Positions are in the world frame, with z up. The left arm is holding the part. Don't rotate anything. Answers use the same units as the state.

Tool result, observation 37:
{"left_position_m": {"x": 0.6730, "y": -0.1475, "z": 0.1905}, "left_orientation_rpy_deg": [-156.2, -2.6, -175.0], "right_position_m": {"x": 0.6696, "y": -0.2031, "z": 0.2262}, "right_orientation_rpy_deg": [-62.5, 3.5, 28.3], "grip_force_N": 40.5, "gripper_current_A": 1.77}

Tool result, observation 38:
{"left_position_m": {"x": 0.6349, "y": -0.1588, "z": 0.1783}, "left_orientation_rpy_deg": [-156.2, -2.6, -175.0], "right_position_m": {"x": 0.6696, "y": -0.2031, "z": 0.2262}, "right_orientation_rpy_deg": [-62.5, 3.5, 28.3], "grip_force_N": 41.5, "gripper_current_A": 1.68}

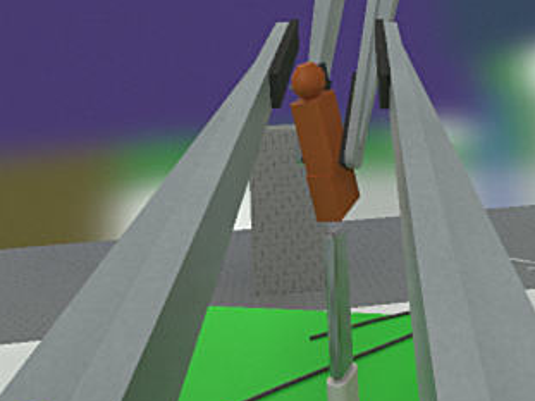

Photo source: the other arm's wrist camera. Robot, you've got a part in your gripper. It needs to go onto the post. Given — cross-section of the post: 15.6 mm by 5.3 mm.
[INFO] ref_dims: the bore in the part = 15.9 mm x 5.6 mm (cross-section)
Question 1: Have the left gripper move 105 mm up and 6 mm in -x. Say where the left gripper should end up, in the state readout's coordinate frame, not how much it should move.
{"x": 0.6289, "y": -0.1588, "z": 0.2833}

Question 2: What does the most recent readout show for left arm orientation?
[-156.2, -2.6, -175.0]
